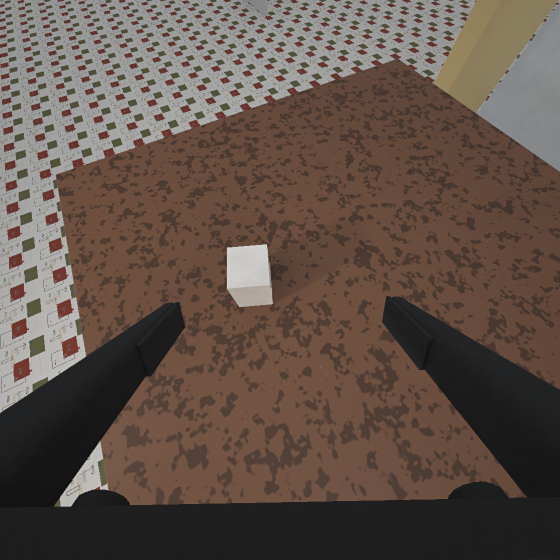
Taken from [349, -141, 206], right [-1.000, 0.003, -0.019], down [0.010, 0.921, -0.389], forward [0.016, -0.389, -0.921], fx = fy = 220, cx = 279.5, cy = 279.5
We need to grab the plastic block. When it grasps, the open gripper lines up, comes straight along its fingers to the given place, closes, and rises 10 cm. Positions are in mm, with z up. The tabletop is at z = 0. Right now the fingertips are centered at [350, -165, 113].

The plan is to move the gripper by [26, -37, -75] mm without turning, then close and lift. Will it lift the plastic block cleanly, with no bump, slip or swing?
Yes.

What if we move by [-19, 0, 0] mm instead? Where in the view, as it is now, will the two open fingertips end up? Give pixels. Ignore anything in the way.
[225, 314] and [427, 308]

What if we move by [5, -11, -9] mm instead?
[183, 297] and [361, 292]
